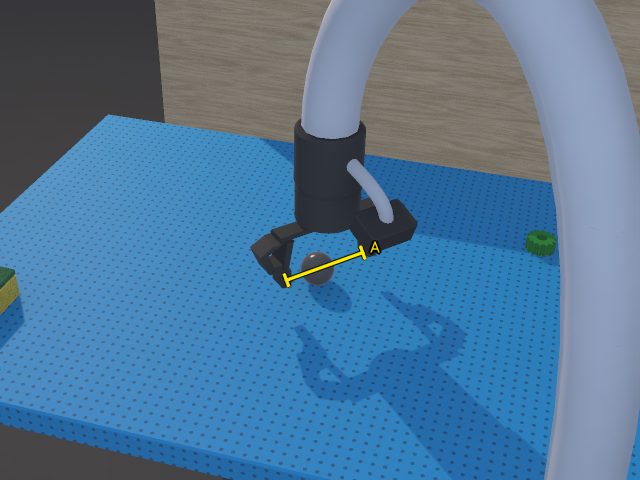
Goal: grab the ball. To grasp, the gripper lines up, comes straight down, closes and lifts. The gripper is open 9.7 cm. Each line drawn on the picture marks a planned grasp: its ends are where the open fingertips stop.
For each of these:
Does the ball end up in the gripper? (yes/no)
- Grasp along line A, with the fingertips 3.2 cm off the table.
no
